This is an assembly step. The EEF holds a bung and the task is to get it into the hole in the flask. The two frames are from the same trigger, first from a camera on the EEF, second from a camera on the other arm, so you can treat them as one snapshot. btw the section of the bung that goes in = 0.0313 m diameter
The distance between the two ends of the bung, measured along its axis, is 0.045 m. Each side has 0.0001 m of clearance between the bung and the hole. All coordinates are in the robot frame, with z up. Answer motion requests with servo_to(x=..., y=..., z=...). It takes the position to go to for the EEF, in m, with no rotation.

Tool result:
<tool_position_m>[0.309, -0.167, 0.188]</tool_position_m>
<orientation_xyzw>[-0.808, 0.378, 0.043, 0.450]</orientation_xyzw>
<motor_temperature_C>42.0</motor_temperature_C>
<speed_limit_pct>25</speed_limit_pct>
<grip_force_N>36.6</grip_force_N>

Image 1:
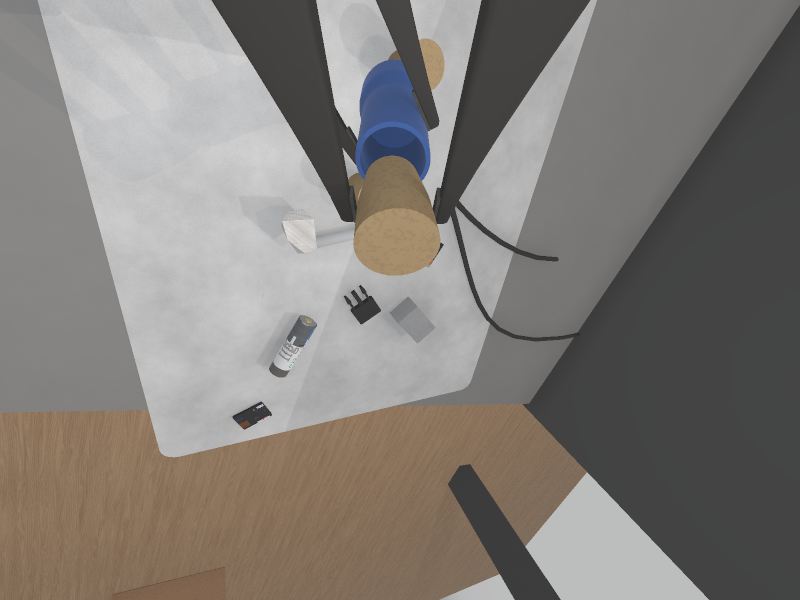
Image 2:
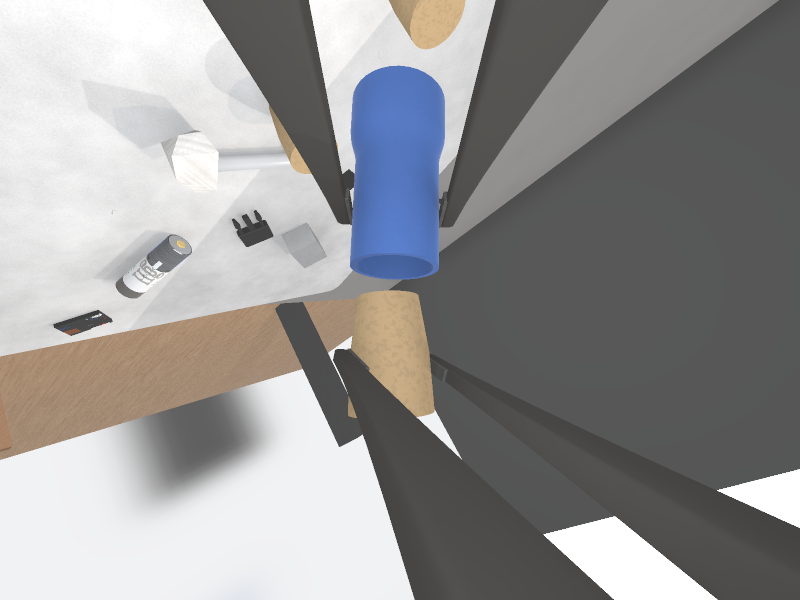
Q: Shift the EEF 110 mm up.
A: servo_to(x=0.309, y=-0.167, z=0.298)
